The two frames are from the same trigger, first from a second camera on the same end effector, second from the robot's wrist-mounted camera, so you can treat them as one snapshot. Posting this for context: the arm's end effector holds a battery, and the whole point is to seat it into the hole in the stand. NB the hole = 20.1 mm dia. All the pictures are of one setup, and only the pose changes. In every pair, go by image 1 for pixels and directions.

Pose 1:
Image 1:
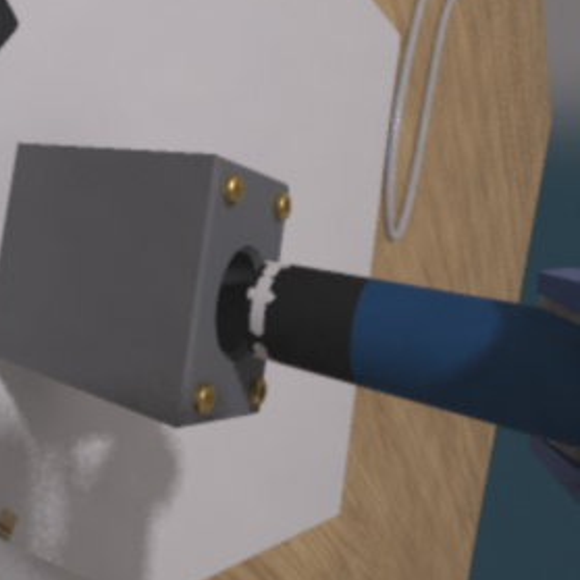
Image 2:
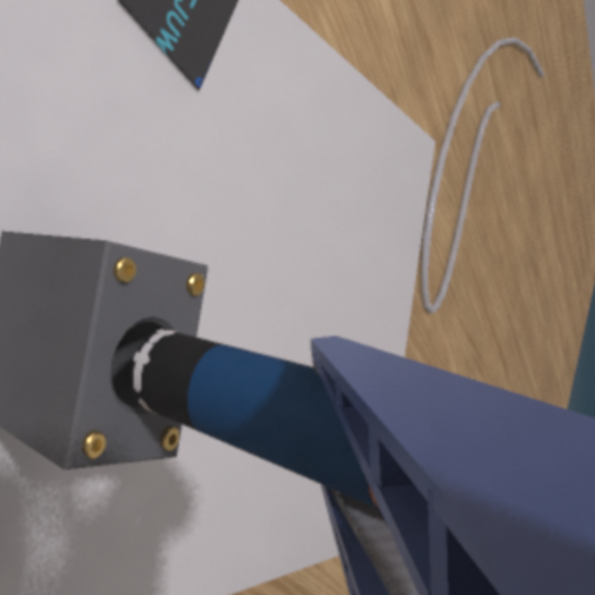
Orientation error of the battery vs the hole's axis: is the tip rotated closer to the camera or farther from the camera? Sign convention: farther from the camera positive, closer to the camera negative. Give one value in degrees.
0.0

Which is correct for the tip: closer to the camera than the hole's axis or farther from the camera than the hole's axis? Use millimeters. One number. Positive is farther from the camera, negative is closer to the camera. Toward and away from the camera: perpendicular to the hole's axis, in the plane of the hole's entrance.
0.0

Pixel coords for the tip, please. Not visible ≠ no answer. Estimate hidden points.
(263, 308)

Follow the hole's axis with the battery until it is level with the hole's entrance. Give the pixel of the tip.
(242, 303)

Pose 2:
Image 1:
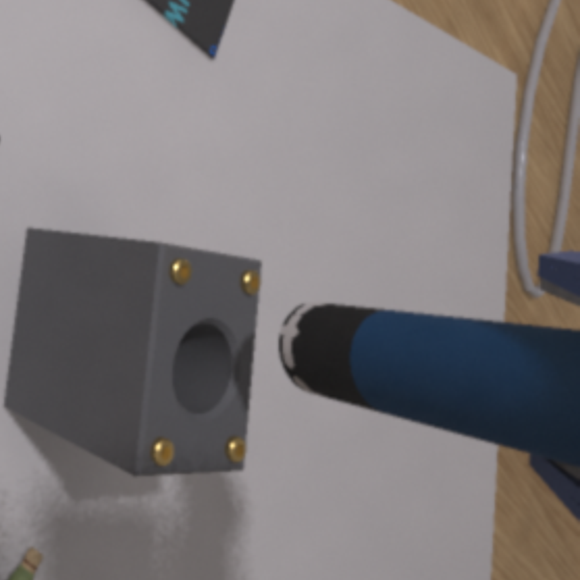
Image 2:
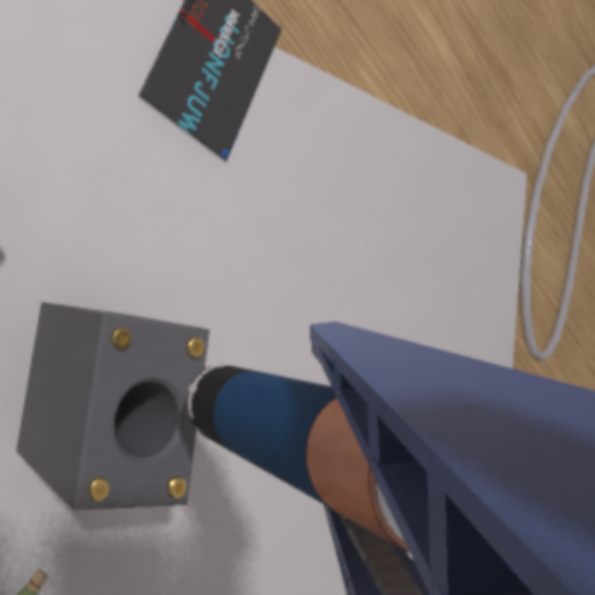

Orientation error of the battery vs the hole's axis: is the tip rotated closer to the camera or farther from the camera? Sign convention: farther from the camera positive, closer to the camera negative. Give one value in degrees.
15.8

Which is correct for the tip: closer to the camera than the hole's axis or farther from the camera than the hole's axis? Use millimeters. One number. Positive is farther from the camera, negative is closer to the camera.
6.3

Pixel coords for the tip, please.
(315, 347)

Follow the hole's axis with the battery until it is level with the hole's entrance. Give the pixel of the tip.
(233, 328)

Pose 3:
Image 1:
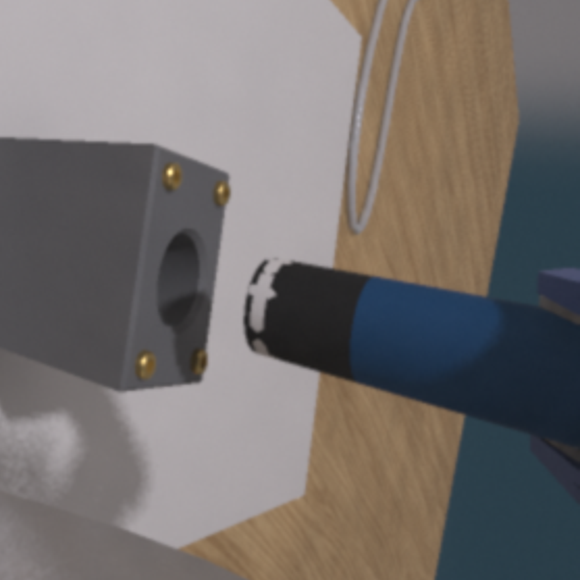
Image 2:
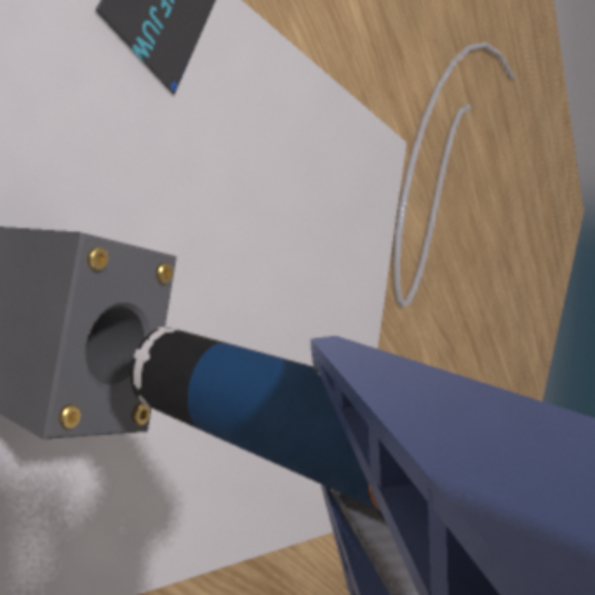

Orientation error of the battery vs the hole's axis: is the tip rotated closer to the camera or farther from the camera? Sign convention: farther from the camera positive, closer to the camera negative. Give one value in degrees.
0.7

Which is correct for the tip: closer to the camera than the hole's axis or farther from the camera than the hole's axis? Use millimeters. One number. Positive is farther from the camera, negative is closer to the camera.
-3.0

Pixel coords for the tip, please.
(263, 304)

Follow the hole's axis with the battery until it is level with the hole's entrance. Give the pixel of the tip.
(175, 285)

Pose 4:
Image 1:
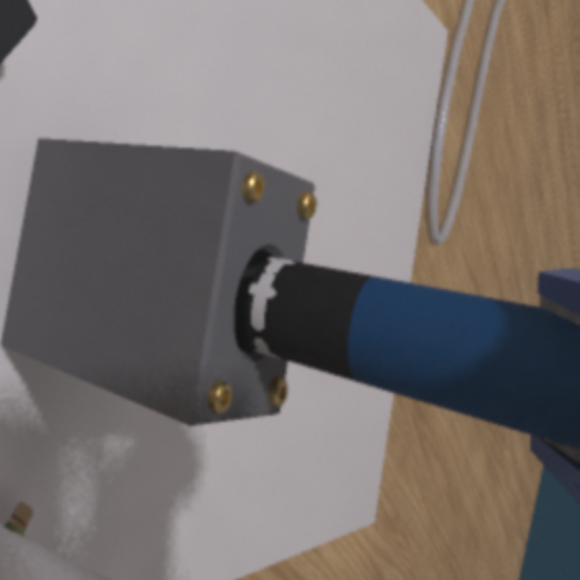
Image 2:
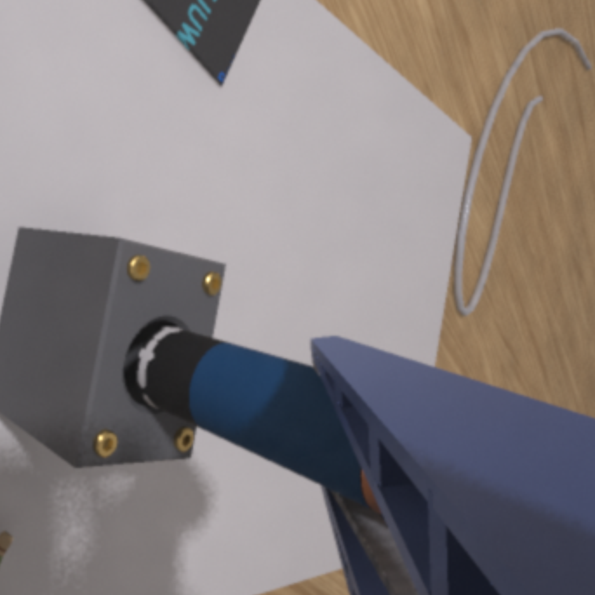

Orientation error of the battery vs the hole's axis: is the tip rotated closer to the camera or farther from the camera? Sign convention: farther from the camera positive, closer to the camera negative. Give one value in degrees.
0.1

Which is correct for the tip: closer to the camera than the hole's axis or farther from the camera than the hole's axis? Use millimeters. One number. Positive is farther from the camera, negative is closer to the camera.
0.8

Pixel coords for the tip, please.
(266, 304)

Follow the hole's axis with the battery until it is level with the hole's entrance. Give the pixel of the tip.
(264, 303)

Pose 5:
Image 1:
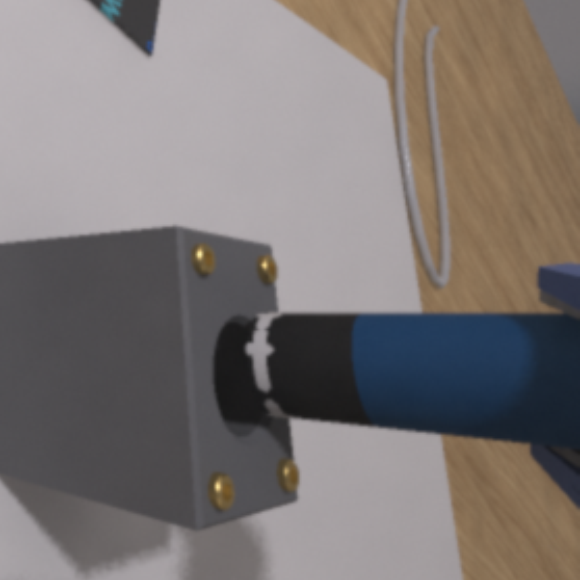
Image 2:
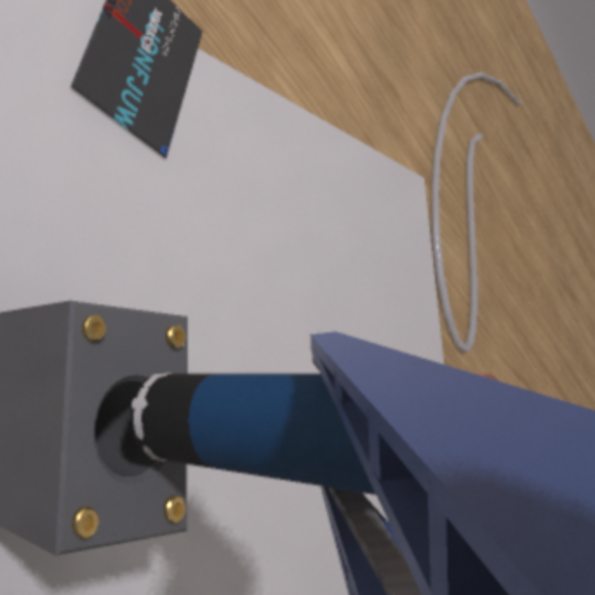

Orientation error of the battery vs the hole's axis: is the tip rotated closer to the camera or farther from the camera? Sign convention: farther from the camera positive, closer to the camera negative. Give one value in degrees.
-3.5

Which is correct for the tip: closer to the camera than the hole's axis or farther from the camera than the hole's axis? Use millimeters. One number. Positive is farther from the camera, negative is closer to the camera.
5.6

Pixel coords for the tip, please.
(266, 363)

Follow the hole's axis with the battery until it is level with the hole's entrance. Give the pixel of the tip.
(259, 363)
